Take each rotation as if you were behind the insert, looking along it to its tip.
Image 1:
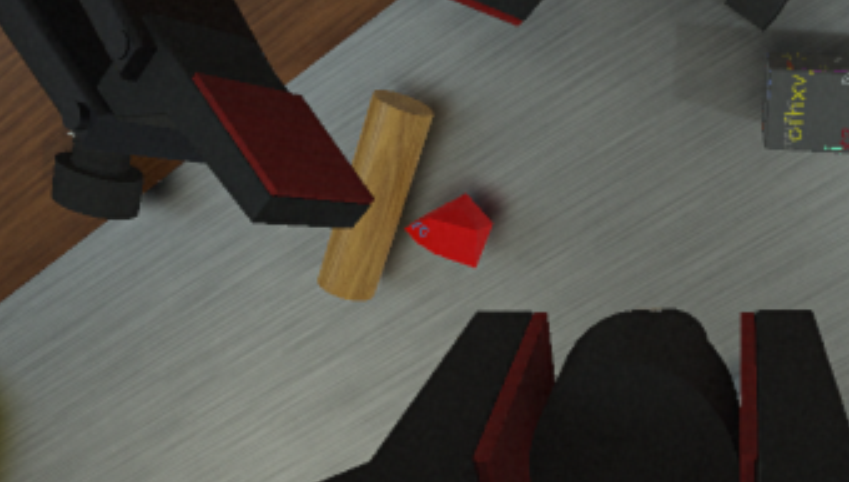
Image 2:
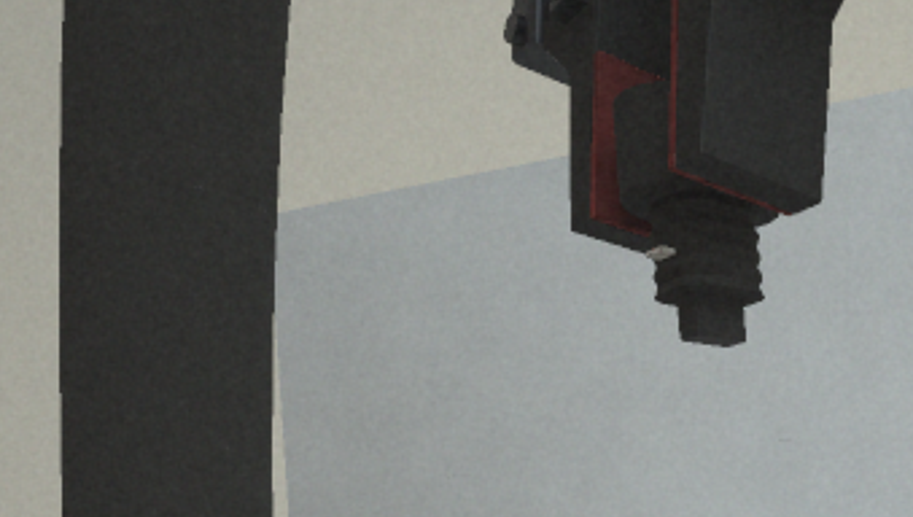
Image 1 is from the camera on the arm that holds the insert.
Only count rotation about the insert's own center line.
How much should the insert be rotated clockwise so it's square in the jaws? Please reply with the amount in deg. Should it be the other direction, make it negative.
+5
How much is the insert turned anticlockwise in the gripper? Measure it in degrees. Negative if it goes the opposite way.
+5
